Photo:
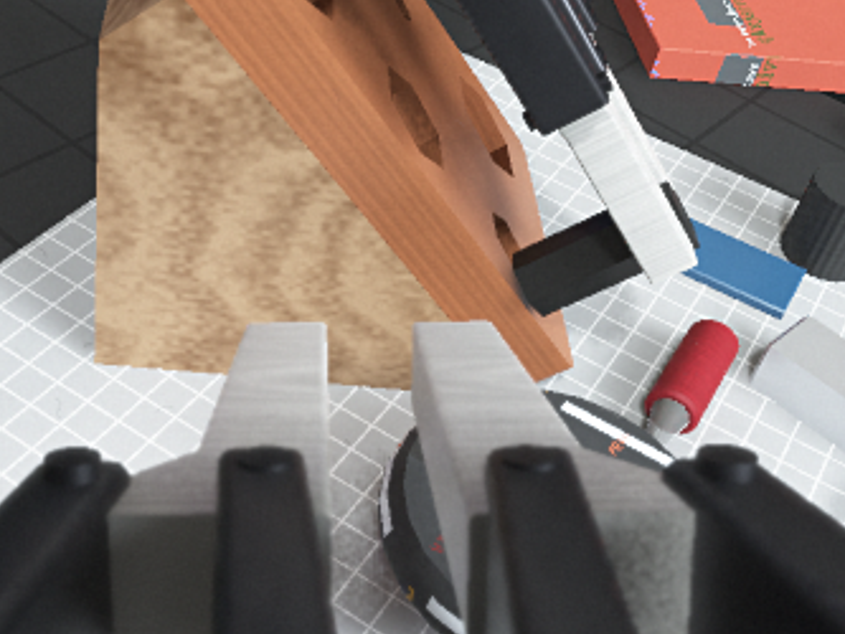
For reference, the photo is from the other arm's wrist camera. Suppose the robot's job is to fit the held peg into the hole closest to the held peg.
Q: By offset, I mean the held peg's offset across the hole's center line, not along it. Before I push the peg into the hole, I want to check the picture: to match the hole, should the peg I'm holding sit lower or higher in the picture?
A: higher
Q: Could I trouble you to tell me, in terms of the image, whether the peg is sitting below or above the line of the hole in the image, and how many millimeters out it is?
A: Below, 11.0 mm
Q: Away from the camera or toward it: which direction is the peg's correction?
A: Away from the camera.
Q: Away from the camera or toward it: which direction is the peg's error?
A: Toward the camera.
